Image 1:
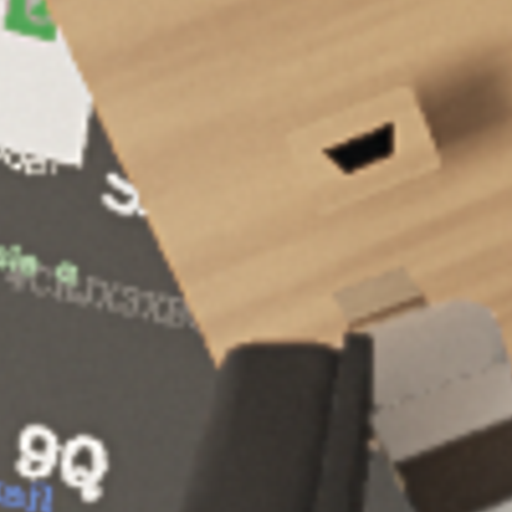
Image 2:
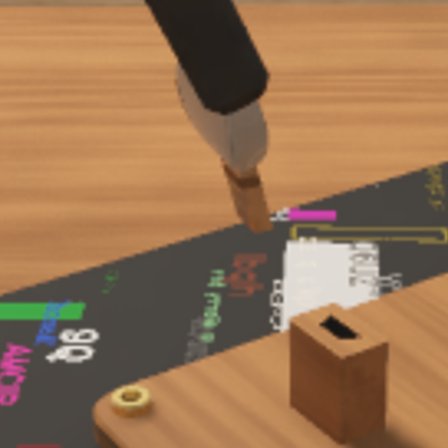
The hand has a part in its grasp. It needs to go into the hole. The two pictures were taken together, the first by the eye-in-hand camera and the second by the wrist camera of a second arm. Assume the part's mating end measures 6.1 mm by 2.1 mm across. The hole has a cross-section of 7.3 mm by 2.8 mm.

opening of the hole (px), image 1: [364, 150]
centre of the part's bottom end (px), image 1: [371, 290]
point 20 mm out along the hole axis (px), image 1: [353, 148]
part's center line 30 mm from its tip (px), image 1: [465, 447]
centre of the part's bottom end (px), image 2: [253, 221]
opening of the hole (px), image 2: [338, 329]
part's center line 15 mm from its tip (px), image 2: [226, 125]
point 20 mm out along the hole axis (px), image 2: [340, 189]
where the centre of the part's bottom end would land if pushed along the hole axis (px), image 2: [255, 342]
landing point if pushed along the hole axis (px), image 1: [378, 273]
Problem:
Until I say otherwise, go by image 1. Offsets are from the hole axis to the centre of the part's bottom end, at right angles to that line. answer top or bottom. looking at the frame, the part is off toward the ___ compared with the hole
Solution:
bottom
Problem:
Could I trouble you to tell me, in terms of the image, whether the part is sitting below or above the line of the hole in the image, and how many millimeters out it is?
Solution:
Below, 11.1 mm
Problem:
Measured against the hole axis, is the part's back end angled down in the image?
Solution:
yes
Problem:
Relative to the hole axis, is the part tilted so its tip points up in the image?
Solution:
yes
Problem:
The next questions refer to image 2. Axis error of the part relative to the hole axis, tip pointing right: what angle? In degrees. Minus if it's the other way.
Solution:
11
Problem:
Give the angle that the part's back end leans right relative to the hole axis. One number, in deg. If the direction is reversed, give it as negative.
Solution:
-11
